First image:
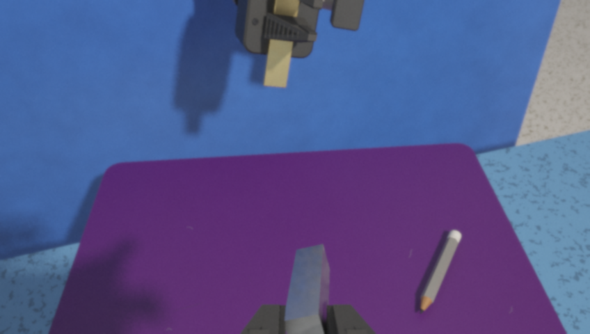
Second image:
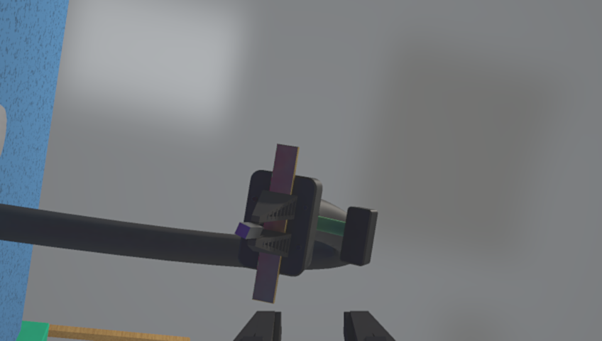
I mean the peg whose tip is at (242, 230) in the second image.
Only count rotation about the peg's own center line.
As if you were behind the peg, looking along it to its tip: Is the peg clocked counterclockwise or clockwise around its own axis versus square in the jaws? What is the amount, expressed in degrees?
Counterclockwise, 15°

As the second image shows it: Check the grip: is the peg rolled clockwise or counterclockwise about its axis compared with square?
Clockwise

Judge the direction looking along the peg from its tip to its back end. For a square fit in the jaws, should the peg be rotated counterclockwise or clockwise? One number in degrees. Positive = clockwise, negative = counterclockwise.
-15
